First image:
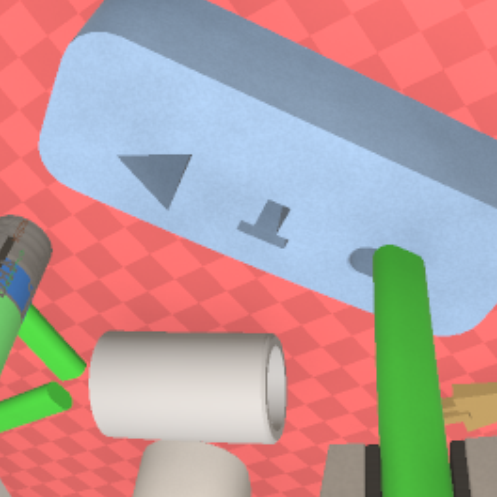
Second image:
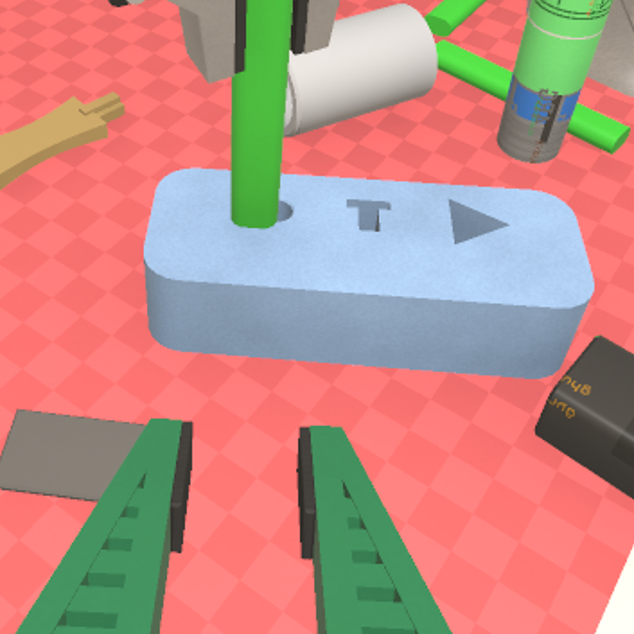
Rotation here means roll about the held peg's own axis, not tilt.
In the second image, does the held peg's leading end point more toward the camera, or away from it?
away

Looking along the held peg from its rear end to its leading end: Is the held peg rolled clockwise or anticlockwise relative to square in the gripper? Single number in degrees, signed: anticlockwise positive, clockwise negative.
-30.7

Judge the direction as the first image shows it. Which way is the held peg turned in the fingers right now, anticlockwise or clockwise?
clockwise

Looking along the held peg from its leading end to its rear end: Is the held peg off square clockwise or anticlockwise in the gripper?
anticlockwise

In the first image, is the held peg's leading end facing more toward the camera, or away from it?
away
